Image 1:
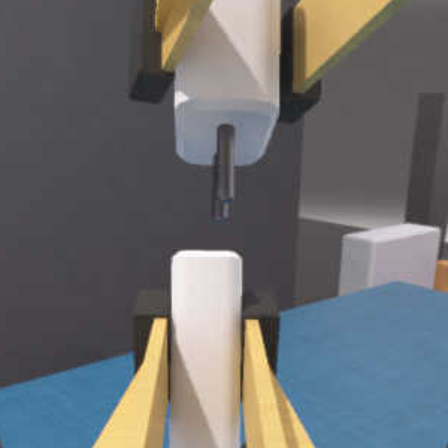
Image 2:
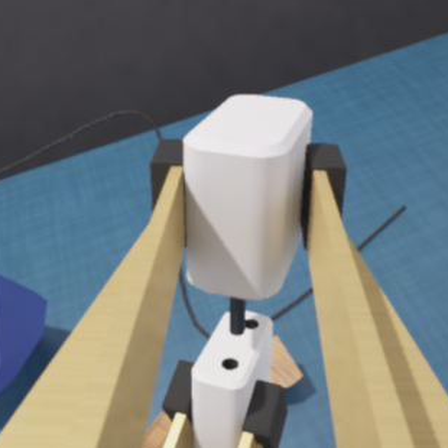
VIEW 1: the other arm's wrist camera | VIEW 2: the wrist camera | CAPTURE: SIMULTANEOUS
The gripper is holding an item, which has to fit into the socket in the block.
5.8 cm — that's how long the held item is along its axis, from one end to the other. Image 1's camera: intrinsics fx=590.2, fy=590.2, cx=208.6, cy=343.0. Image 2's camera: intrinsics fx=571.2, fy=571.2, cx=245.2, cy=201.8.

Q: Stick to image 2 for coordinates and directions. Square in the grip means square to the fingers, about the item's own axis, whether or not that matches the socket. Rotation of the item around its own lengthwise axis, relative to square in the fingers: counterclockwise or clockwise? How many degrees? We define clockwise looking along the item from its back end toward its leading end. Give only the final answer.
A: 15 deg clockwise
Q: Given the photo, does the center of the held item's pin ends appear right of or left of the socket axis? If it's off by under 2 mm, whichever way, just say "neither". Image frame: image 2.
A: neither
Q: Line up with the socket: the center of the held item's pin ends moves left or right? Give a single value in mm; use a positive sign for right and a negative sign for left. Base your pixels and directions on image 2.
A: -1
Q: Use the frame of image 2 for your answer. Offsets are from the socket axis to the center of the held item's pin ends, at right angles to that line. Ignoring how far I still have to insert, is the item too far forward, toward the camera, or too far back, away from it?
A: It's too far forward.
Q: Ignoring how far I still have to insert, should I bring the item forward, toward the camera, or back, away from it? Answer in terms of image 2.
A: I should bring it back.
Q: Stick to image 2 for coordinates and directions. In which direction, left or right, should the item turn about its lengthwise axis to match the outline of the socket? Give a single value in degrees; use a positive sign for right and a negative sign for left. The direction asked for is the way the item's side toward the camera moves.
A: -2
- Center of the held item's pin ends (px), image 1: [222, 211]
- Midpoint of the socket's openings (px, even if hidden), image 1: [213, 263]
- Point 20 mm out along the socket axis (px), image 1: [214, 184]
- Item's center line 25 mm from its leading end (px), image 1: [223, 113]
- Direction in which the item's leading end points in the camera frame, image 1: [-0.01, 1.00, -0.03]
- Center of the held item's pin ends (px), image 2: [246, 311]
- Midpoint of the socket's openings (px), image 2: [240, 343]
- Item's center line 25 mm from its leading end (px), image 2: [249, 235]
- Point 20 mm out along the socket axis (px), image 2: [242, 287]
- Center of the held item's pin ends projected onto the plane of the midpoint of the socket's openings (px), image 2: [245, 347]
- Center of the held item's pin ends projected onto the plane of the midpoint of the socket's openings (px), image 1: [221, 262]
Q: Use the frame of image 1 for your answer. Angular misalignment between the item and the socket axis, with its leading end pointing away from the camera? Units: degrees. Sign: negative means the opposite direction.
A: 0
